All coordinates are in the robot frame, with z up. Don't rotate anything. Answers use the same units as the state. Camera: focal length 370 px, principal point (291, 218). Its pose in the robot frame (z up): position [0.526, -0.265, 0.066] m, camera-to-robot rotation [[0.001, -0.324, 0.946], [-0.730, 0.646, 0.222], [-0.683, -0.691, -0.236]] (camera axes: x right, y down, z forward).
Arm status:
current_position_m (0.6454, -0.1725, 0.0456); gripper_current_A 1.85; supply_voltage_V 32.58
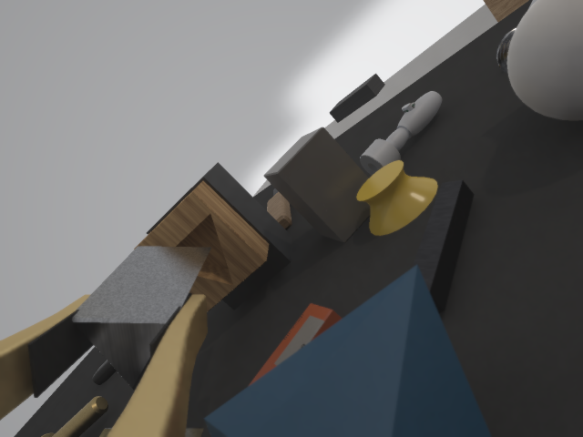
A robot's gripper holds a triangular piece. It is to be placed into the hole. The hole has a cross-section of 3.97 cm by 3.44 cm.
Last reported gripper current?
1.85 A
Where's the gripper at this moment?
(0.6454, -0.1725, 0.0456)
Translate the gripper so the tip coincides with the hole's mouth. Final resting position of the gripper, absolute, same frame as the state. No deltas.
(0.6550, -0.1790, 0.0401)
